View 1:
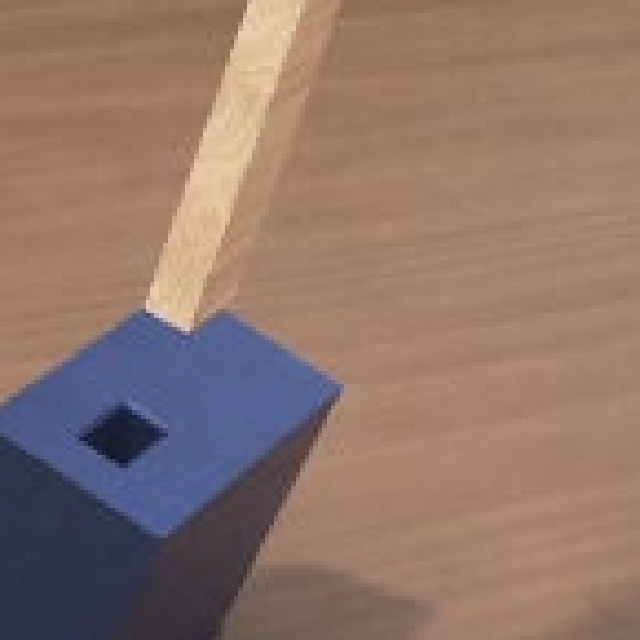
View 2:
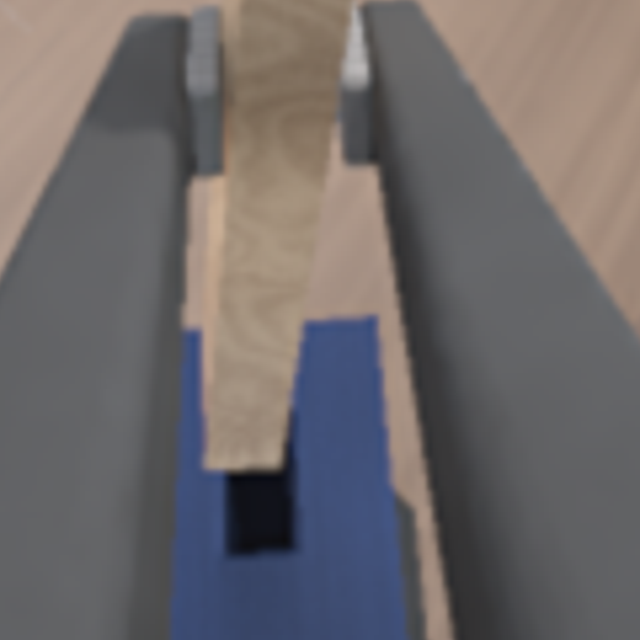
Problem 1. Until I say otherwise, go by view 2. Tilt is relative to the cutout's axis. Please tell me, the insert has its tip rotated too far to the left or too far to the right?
Too far to the left.
